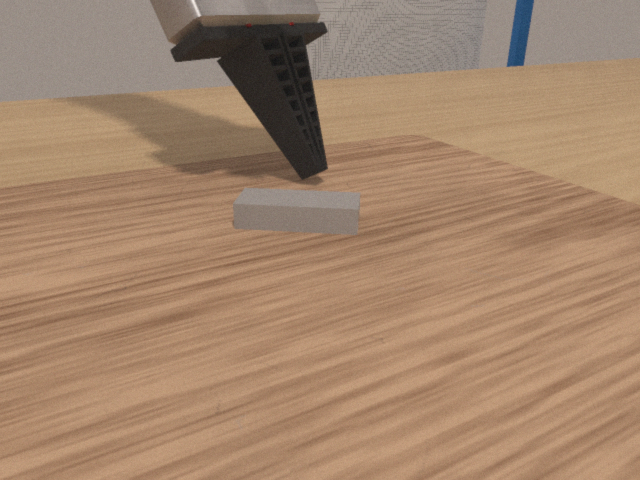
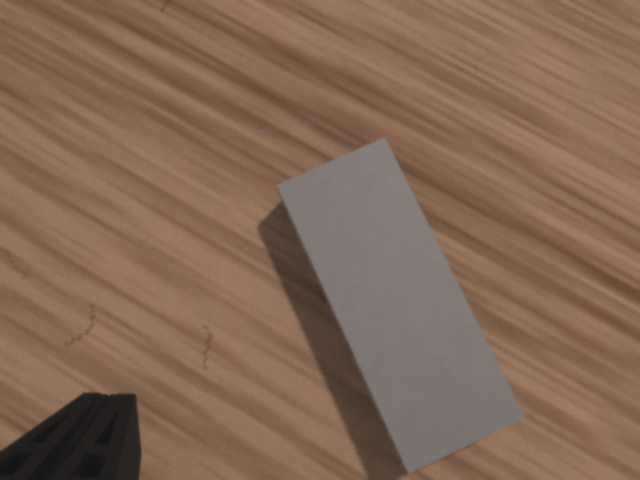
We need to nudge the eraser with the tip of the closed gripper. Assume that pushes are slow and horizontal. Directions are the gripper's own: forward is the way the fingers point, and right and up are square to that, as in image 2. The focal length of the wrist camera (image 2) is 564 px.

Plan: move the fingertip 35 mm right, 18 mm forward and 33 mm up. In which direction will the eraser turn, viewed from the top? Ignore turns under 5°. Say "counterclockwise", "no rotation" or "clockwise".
clockwise
